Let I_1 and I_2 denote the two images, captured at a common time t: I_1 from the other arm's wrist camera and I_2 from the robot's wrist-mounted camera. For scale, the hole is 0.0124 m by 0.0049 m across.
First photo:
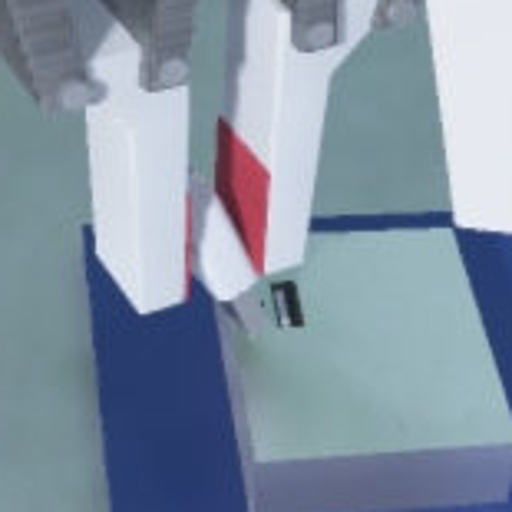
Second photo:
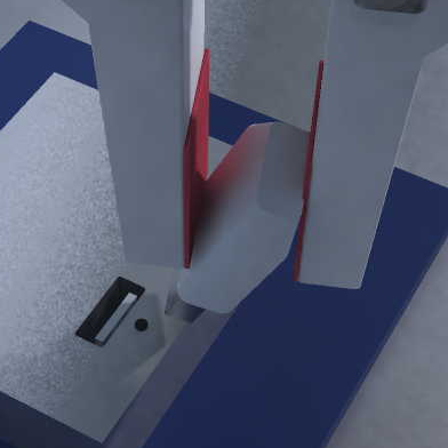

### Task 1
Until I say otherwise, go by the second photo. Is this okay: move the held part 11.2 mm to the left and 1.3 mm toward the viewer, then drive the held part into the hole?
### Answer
No. Tilt the held part's top 18° to the left and 16° away from the viewer, pivoting on its leading end. Turn it 21° clockwise, as seen from its top. Then make that move, and push it straight in.
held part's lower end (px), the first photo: (246, 316)
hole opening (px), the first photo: (287, 304)
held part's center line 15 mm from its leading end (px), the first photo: (214, 257)
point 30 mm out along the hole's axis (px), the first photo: (297, 177)
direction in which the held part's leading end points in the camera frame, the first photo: [0.26, 0.67, 0.69]
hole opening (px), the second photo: (110, 311)
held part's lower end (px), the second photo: (185, 282)
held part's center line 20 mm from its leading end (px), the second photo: (234, 227)
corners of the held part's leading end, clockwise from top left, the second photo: (178, 241), (207, 251), (192, 324), (163, 314)
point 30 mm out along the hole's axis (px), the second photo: (97, 172)
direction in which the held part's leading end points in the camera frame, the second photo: [-0.32, 0.33, 0.89]
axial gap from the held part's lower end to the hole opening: 4.4 mm
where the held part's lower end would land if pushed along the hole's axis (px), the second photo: (185, 300)
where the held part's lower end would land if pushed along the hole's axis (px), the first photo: (245, 333)
